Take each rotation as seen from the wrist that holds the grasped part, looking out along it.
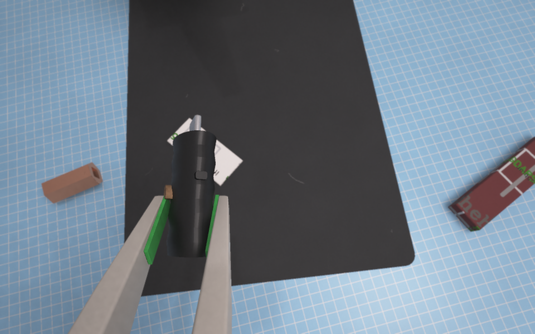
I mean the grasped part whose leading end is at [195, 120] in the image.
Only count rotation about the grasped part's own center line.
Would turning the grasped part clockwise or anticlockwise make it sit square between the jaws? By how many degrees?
anticlockwise, 23°
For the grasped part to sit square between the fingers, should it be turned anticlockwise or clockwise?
anticlockwise
